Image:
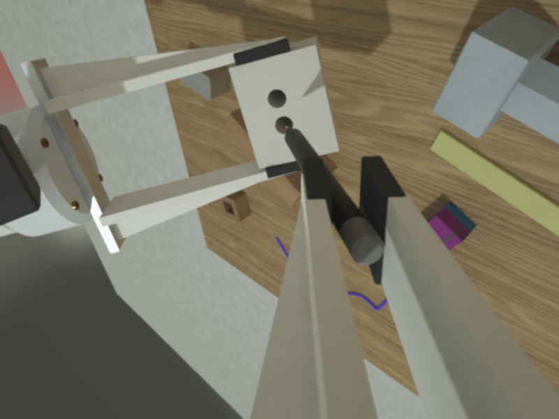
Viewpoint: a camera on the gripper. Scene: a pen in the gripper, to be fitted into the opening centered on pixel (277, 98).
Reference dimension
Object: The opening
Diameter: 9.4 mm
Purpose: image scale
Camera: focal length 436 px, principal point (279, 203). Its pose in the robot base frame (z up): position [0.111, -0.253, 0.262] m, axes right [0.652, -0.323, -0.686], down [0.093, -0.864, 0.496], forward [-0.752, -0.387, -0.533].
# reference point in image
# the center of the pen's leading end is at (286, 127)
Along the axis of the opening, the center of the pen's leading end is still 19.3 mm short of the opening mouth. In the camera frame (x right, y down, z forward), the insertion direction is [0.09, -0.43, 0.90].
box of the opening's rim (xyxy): [267, 89, 286, 108]
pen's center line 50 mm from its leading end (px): (309, 162)
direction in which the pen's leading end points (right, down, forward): [-0.15, -0.41, 0.90]
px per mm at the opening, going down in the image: 2.0
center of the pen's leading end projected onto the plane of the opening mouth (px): (289, 116)
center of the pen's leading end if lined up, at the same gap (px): (273, 108)
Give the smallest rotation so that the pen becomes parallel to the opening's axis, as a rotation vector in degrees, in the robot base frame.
[-2, -13, 2]
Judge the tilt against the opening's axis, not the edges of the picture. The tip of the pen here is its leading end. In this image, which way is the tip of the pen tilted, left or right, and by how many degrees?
Left, 13.8 degrees
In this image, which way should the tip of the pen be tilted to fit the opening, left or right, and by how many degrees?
Right, 13.8 degrees
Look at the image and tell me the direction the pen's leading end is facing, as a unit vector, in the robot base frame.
[-0.81, 0.06, -0.58]
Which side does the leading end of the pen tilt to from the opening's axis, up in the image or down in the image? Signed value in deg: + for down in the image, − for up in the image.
+1.3
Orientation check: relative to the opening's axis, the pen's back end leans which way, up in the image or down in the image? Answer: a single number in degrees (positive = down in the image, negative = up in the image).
-1.3
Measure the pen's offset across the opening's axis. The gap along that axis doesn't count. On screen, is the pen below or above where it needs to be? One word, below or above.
below
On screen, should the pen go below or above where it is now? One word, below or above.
above
